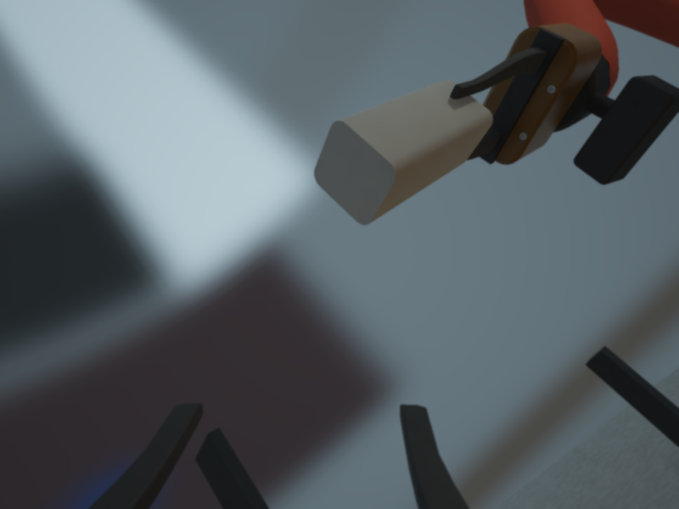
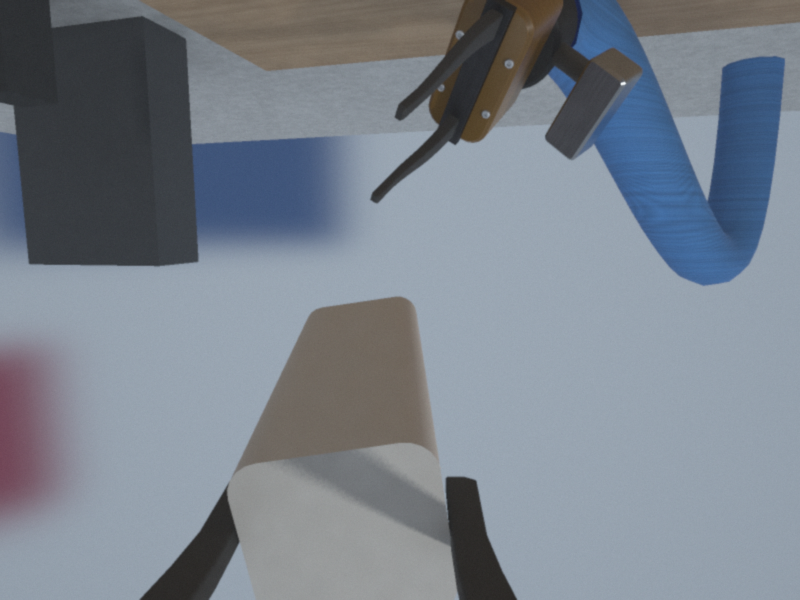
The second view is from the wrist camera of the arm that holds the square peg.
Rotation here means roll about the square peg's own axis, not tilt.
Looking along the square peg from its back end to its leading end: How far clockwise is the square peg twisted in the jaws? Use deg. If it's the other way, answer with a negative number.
-8

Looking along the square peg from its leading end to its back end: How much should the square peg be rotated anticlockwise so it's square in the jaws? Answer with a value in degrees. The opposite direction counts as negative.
8

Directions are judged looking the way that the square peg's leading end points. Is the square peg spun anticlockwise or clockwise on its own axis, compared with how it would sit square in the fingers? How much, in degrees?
anticlockwise, 8°

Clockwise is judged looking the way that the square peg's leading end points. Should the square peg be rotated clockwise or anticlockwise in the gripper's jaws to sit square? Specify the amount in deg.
clockwise, 8°
